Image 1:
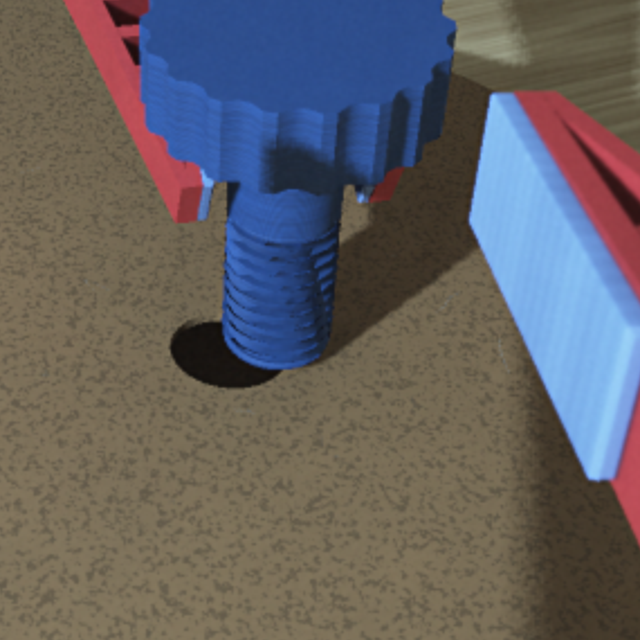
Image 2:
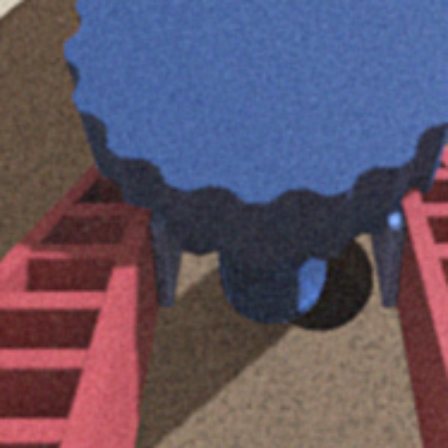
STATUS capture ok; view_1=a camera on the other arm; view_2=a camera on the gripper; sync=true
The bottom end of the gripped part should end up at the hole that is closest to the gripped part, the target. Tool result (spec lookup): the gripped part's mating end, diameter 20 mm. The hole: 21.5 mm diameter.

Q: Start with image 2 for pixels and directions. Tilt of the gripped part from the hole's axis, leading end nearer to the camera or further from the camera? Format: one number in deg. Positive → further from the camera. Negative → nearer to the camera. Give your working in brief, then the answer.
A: Leading end at (271,277)
50 mm back along its center line: (269,116)
If it were straight, that would be at (242,147)
The difference has a component of 28.9 px further from the camera
At about 6.31 px/mm, that's 28.9 / 6.31 = 4.6 mm
Its tail end leans asin(4.6 / 50) = 5° that way, so its leading end points nearer to the camera
So: -5

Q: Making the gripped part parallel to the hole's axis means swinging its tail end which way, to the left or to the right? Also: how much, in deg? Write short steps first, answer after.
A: Leading end at (271,277)
50 mm back along its center line: (269,116)
If it were straight, that would be at (242,147)
The difference has a component of 30.7 px to the right
At about 7.39 px/mm, that's 30.7 / 7.39 = 4.2 mm
Its tail end leans asin(4.2 / 50) = 5° that way, so its leading end points to the left
So: 5 deg left

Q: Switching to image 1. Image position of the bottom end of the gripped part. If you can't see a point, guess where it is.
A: (275,333)

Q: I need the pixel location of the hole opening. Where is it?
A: (228,349)

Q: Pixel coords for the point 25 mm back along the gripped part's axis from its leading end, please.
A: (282,229)

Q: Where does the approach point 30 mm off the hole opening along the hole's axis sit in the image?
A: (241,212)

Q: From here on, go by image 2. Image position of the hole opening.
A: (318,276)

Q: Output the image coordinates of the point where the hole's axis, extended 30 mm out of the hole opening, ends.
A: (313,211)

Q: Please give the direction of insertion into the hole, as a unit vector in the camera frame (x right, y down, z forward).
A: [0.07, 0.51, 0.86]

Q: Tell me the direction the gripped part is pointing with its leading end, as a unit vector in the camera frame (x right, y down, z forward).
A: [0.00, 0.59, 0.81]

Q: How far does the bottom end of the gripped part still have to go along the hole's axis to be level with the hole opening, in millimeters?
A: 2.4 mm

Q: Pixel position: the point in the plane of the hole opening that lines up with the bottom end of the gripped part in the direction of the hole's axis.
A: (272,281)

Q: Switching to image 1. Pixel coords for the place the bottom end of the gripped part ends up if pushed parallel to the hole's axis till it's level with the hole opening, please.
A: (274,344)

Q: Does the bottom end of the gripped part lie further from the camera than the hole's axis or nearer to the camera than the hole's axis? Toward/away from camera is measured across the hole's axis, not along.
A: further

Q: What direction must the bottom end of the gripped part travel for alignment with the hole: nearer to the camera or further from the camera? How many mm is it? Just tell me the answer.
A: 3.3 mm nearer
